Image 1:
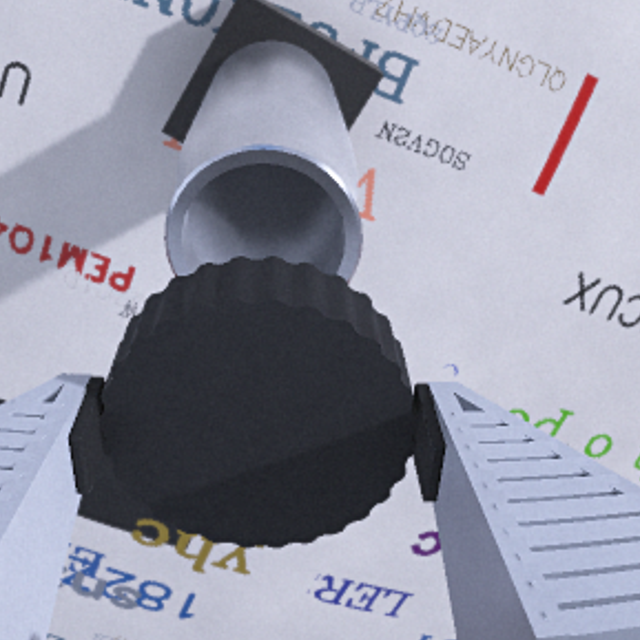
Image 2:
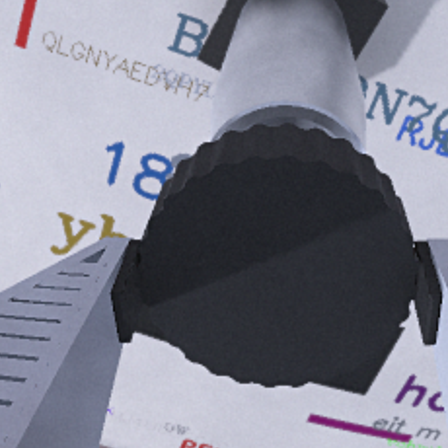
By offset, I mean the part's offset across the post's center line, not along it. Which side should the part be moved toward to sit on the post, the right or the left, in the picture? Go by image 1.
left
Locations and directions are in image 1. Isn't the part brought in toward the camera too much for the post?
No
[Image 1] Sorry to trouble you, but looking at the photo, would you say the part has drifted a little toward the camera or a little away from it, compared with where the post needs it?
away
